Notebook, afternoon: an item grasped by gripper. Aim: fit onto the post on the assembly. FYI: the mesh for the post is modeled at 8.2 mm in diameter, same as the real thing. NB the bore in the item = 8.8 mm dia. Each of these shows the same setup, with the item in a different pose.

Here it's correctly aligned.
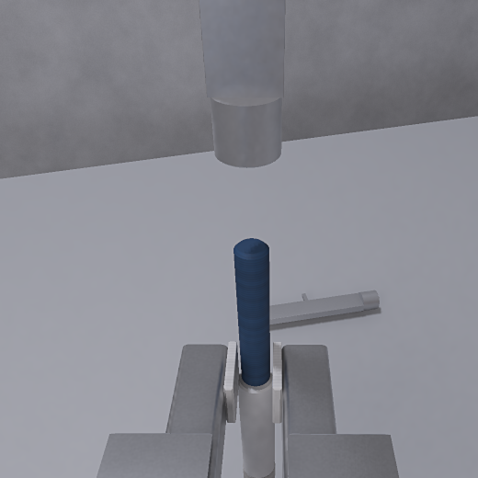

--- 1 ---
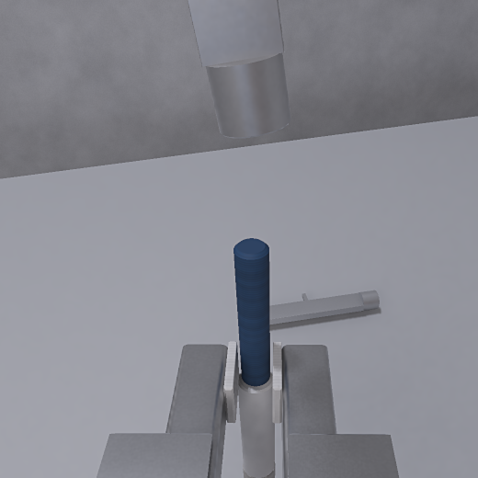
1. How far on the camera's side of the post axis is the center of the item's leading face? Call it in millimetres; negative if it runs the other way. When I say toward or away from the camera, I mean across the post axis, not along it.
+4
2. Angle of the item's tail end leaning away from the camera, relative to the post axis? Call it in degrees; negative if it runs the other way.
+6
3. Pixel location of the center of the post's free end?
[251, 245]

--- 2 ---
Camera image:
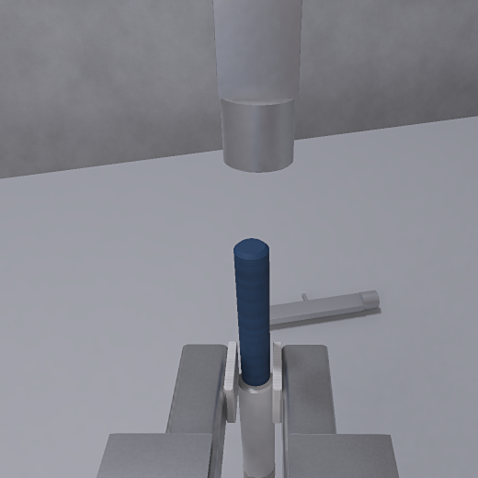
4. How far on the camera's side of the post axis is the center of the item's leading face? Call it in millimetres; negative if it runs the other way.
+6
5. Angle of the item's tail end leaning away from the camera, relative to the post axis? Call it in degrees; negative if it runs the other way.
+6
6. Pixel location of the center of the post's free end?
[251, 245]

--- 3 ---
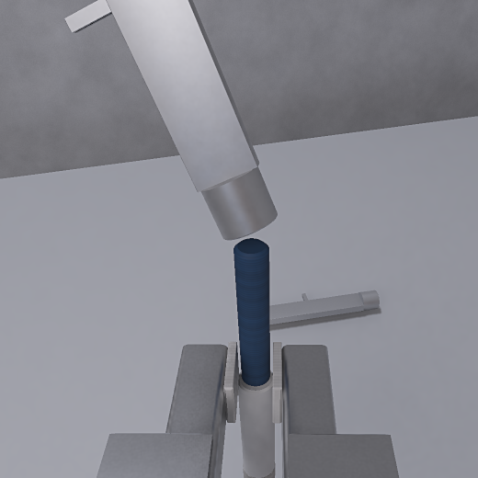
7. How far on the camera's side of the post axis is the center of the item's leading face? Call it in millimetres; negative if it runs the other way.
0
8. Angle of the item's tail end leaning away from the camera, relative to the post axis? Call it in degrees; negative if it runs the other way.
+17
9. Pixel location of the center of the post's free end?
[251, 245]

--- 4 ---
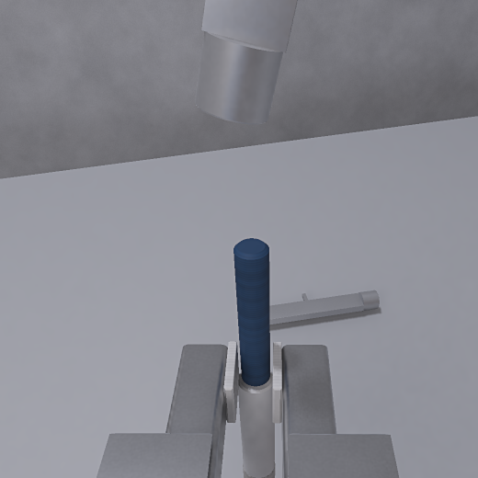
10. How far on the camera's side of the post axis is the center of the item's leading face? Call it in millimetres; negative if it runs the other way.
+5
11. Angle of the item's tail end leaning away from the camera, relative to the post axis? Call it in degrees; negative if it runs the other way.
+5
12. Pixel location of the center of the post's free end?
[251, 245]

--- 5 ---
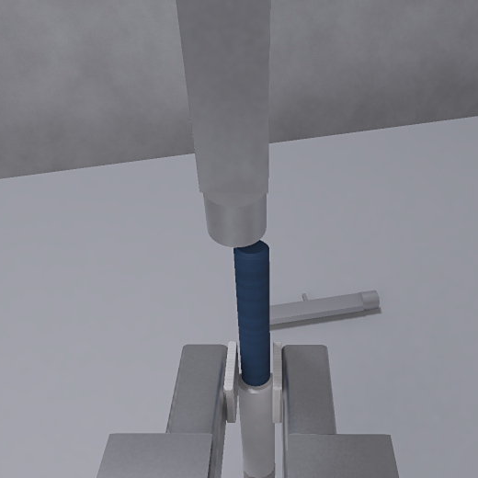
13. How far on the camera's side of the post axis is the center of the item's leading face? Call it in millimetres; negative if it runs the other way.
-1
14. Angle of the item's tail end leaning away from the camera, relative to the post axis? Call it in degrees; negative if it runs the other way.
-11
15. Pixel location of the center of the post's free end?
[251, 245]

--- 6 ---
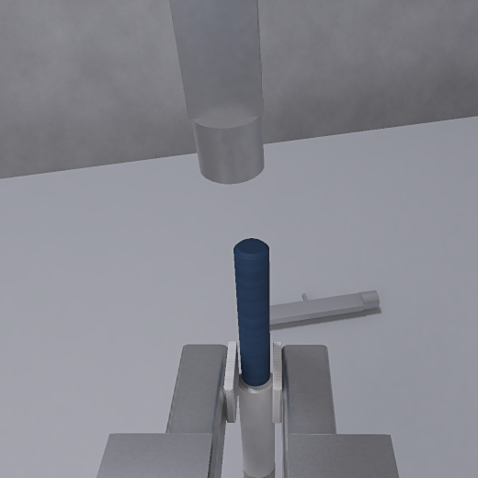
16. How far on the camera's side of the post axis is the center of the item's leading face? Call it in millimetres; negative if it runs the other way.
-1
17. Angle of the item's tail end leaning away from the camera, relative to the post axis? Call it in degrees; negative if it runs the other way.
-4
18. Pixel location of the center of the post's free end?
[251, 245]

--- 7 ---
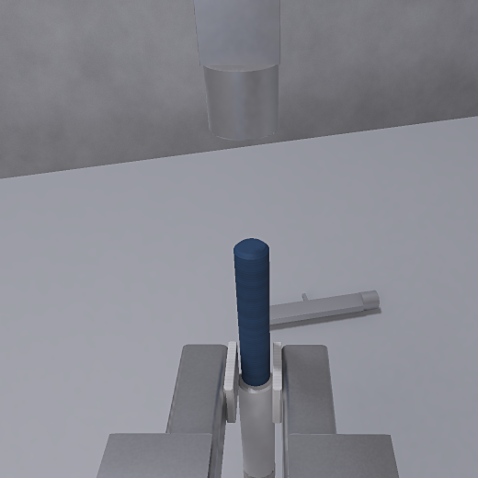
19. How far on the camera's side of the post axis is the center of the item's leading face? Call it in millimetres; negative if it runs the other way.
+1
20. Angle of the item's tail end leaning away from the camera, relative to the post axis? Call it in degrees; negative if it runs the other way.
+2
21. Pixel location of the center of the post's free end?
[251, 245]
